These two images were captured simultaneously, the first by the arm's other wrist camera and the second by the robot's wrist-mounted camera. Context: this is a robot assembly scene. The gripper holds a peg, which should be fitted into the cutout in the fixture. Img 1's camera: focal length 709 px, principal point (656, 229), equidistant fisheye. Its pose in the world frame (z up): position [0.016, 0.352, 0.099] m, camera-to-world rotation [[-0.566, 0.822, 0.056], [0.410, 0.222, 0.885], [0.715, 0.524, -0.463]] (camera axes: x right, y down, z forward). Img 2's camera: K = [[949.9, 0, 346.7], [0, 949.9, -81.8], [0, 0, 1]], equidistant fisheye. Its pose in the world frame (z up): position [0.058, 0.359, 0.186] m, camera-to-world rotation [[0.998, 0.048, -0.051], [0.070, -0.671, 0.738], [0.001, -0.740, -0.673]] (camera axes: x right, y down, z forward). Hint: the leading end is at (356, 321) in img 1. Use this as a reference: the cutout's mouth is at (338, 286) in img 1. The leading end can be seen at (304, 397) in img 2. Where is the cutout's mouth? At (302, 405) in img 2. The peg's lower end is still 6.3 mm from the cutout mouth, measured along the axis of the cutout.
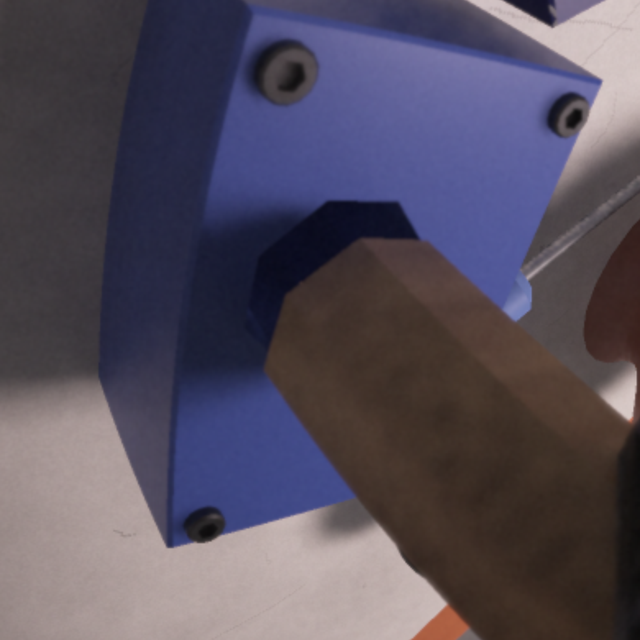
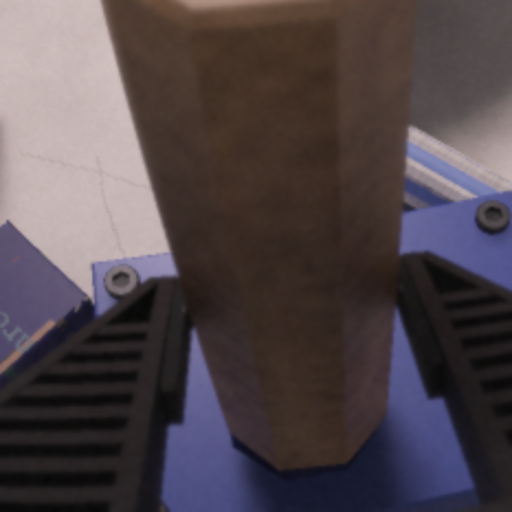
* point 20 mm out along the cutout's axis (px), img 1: (426, 395)
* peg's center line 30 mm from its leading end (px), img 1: (527, 505)
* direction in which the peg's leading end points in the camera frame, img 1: [-0.74, -0.52, 0.42]
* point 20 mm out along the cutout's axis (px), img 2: (296, 362)
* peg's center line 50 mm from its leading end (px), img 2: (285, 230)
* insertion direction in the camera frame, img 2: [0.00, 0.74, 0.67]
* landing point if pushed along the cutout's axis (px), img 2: (306, 409)
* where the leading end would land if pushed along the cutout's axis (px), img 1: (332, 290)
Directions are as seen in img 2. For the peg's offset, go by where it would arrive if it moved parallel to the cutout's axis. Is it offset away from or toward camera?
Toward
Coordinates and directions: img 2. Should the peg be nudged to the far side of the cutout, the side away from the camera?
Yes
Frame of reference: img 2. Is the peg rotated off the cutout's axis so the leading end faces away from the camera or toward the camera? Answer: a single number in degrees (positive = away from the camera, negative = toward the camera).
-3
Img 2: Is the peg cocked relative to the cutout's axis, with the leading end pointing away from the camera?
no
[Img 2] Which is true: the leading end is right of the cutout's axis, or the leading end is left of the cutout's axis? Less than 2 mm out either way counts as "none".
none
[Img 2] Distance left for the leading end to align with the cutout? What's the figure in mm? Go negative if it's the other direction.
0.6
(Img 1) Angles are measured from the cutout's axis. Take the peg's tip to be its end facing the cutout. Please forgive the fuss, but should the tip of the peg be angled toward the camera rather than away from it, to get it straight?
No
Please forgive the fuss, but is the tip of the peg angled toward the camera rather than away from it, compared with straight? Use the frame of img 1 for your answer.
Yes
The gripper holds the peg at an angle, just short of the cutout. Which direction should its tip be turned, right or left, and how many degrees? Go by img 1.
Right, 2 degrees
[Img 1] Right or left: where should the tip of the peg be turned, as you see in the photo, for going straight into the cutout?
right
